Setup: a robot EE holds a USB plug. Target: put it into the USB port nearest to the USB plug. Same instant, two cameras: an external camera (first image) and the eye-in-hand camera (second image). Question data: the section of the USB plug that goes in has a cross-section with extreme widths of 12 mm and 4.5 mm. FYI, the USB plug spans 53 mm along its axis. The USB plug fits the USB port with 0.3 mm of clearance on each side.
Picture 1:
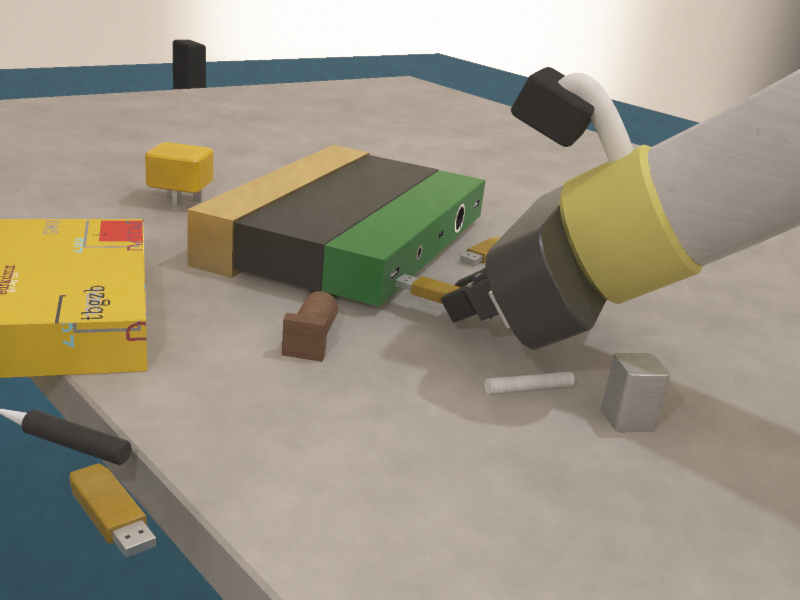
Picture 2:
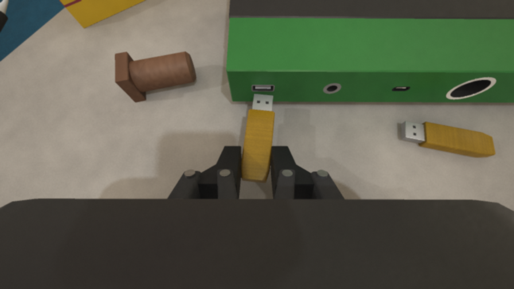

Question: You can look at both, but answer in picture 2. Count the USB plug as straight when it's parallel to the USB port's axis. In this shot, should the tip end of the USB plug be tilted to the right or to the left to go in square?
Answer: It should be tilted to the left.
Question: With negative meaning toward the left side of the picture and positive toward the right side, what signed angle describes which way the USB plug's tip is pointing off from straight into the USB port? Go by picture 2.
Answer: +6.1°
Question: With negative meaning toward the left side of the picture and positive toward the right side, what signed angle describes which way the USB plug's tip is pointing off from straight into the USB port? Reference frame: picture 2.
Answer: +6.1°
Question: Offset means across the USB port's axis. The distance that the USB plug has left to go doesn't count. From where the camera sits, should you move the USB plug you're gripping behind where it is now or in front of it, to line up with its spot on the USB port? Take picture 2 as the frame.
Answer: In front
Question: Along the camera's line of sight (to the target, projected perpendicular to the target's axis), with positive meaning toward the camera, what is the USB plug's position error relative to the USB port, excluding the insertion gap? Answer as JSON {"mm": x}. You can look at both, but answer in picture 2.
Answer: {"mm": -4.1}
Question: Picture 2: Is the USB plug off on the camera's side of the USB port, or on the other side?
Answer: the other side
